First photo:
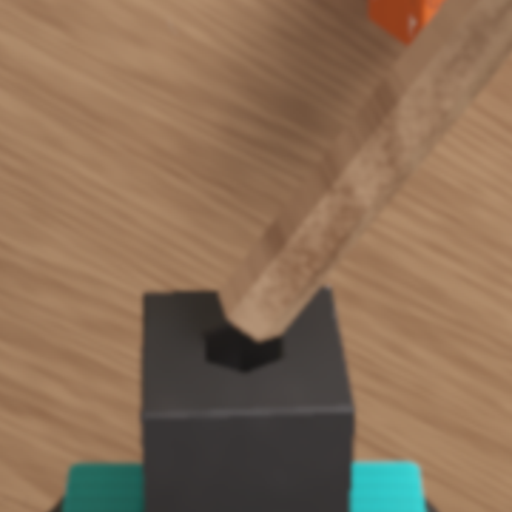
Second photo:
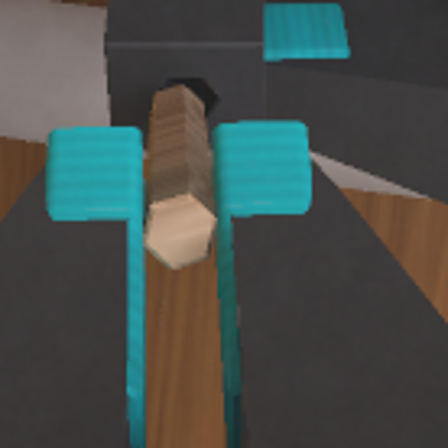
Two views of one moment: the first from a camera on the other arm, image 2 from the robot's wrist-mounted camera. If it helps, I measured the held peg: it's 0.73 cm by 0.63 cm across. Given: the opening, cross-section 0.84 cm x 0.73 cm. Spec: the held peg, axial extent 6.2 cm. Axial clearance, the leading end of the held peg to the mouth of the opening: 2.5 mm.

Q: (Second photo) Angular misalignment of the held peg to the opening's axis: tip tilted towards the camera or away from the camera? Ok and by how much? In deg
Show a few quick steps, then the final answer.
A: If it were straight, the held peg would be seen about 43° from end-on
It's seen about 10° from end-on
Its back end leans 43 - 10 = 33° towards the camera, so its tip points away from the camera
Answer: away, 33°

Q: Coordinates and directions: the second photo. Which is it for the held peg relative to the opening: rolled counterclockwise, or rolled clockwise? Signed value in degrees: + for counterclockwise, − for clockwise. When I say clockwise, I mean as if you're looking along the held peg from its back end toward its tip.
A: 15
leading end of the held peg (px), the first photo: (247, 316)
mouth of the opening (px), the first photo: (242, 345)
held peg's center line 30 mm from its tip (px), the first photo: (438, 76)
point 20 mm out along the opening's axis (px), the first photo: (241, 158)
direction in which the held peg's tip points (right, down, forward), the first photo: [-0.54, 0.69, 0.48]
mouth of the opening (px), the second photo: (186, 100)
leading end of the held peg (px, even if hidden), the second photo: (176, 110)
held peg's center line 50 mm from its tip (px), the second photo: (179, 200)
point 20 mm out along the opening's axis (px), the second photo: (181, 213)
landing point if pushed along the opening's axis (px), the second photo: (177, 97)
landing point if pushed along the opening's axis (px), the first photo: (247, 337)

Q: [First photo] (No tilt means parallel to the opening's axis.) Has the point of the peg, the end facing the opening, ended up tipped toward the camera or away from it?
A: Away from it

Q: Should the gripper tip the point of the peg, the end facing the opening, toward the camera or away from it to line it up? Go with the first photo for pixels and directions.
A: Toward the camera
